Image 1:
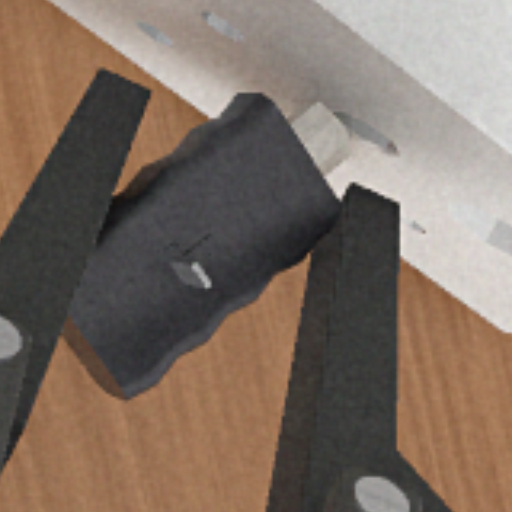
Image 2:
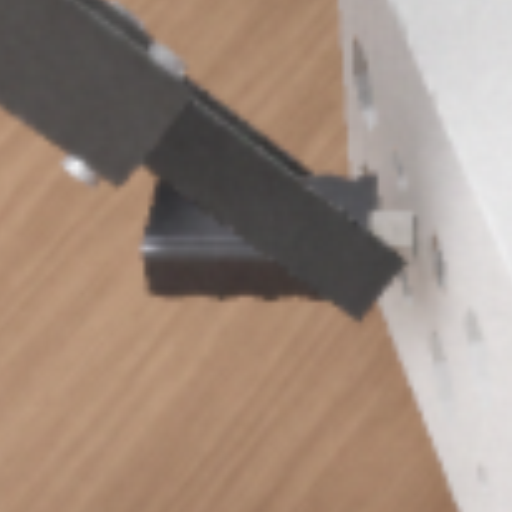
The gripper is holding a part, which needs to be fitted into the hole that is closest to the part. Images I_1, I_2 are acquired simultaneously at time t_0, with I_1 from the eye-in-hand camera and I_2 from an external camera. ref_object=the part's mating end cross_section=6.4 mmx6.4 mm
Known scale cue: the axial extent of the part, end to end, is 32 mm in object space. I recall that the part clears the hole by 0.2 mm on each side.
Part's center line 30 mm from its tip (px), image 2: (168, 235)

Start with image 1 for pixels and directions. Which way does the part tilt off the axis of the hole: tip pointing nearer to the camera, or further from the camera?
Further

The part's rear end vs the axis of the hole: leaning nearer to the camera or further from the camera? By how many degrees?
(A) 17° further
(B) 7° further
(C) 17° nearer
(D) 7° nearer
D
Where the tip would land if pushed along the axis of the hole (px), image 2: (429, 235)
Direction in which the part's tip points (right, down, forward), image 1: [0.69, -0.56, 0.46]
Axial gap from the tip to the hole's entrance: 1.8 mm
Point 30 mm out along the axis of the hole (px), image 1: (203, 398)
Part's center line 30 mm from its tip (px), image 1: (88, 323)
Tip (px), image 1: (330, 126)

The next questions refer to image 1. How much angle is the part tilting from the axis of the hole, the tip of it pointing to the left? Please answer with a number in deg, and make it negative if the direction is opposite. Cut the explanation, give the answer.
-18

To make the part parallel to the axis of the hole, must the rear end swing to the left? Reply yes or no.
No
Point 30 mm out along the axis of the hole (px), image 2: (192, 310)
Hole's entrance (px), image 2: (437, 261)
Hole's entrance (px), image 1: (364, 133)
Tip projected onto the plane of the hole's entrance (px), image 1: (339, 111)
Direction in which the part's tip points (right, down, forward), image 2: [0.99, 0.03, -0.17]
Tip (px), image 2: (414, 238)

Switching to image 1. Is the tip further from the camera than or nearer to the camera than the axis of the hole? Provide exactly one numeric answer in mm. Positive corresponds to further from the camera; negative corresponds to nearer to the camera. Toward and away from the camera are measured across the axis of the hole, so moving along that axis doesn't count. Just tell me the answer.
-2.3

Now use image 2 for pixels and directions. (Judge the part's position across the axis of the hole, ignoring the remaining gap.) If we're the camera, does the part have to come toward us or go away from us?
toward us

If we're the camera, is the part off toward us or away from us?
away from us
